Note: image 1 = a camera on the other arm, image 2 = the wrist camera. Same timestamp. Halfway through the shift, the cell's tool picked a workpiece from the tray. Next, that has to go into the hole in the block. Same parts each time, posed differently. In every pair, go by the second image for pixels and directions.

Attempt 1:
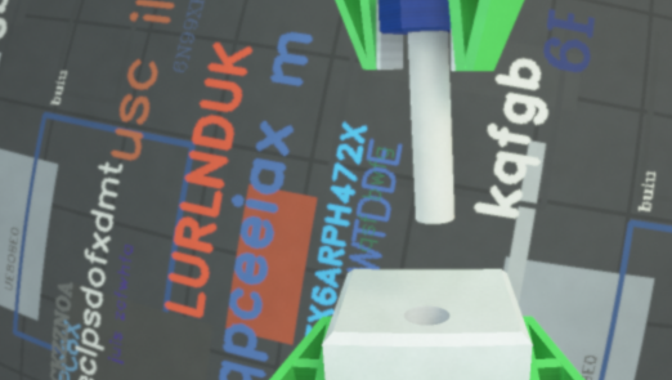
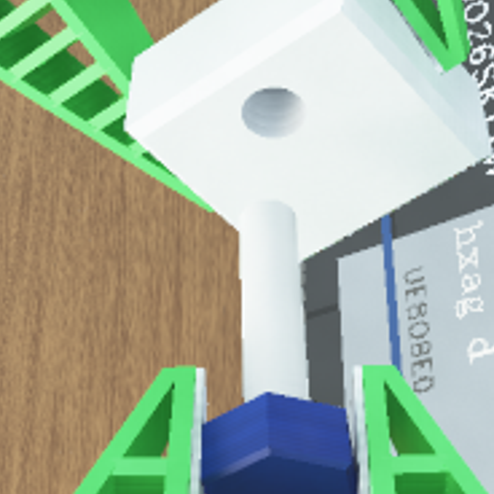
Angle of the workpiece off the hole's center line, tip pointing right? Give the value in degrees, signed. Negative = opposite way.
-2
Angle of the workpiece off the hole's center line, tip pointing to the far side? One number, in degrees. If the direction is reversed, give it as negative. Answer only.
1
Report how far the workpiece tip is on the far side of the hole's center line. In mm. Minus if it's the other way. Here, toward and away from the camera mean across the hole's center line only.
1.2
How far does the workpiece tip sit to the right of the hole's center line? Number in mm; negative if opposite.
-0.7
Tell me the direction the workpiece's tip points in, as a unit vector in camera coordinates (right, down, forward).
[-0.01, -0.55, 0.84]

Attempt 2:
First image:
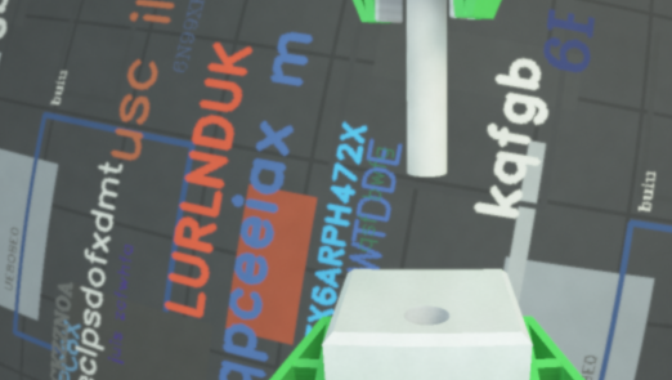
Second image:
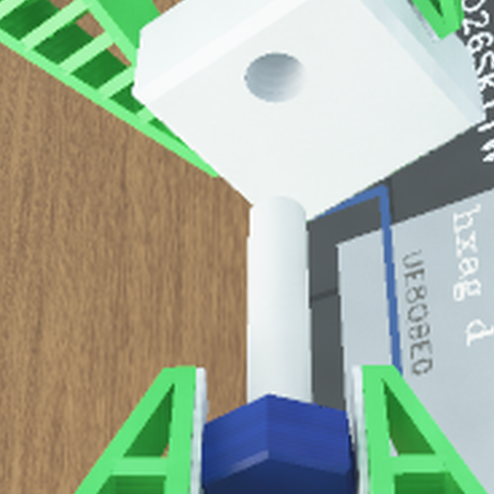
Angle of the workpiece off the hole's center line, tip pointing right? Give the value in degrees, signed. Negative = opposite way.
0
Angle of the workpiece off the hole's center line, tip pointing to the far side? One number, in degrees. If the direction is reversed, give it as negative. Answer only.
0
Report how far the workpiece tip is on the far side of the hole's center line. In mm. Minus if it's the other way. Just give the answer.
0.0
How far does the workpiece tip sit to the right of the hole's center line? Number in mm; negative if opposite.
0.0
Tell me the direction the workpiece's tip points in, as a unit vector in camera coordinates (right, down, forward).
[0.02, -0.57, 0.82]

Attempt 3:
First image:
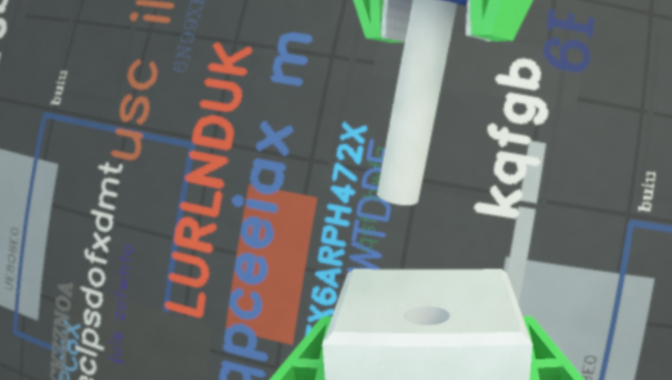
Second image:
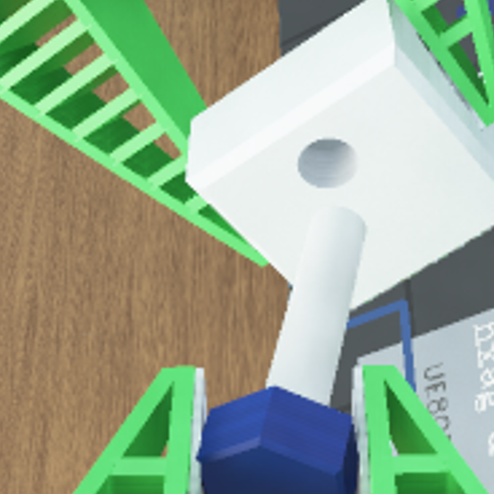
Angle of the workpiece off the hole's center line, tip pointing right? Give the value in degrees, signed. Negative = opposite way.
12
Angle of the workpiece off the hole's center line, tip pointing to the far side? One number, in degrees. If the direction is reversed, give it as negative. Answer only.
-2
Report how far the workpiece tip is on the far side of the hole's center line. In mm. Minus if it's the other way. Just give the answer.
-6.9
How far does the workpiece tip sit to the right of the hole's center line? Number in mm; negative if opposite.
0.7
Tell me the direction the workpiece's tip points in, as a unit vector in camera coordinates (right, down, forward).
[0.22, -0.51, 0.83]

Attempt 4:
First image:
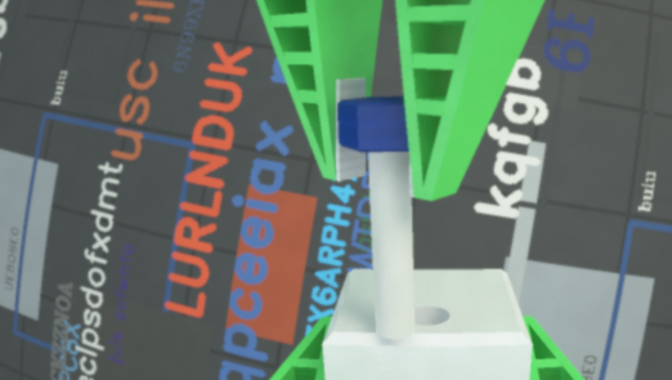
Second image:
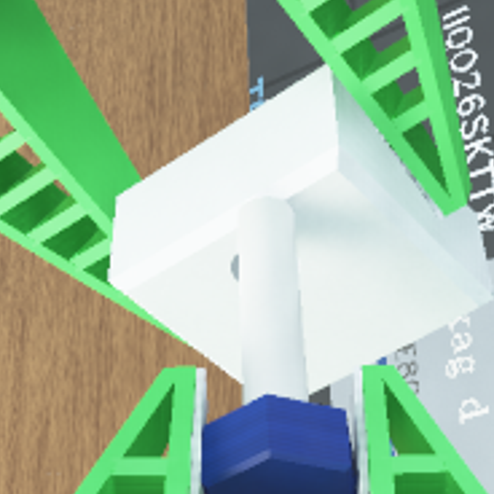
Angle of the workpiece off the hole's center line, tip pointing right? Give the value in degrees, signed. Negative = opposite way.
-1
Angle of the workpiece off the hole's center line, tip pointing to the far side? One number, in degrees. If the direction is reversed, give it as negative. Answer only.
0
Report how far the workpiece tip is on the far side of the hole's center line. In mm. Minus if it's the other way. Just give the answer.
-8.0
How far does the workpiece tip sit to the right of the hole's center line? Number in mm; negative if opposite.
0.2
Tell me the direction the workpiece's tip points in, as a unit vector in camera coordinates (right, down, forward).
[-0.02, -0.56, 0.83]

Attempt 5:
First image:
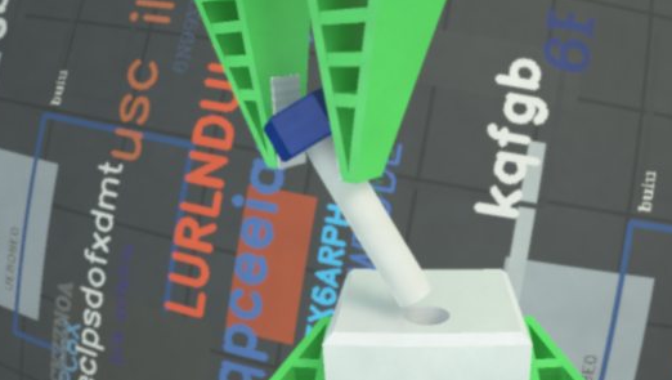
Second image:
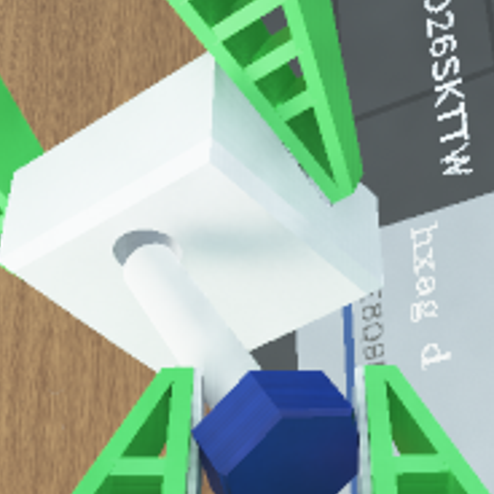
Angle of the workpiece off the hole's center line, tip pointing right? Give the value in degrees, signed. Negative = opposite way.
-23
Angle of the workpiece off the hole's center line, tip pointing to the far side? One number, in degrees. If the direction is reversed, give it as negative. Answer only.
20
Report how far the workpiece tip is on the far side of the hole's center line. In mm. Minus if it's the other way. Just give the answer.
-2.2
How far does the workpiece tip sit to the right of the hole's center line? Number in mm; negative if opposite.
0.4
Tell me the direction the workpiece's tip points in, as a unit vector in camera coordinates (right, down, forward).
[-0.40, -0.32, 0.86]

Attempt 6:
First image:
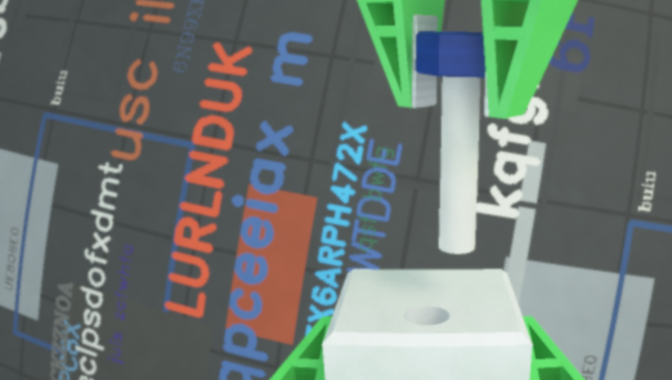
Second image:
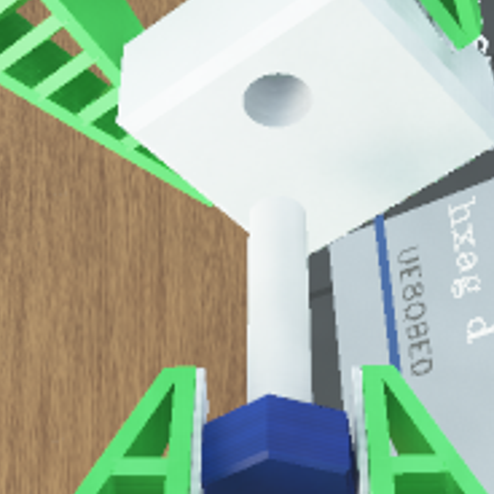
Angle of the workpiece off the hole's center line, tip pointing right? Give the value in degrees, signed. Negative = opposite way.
2
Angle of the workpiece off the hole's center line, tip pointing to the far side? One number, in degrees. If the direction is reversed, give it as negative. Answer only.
1
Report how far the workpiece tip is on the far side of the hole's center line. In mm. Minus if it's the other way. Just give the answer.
7.6
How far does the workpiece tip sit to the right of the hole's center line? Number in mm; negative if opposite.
-0.8
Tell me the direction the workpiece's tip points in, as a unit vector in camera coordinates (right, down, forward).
[0.02, -0.57, 0.82]
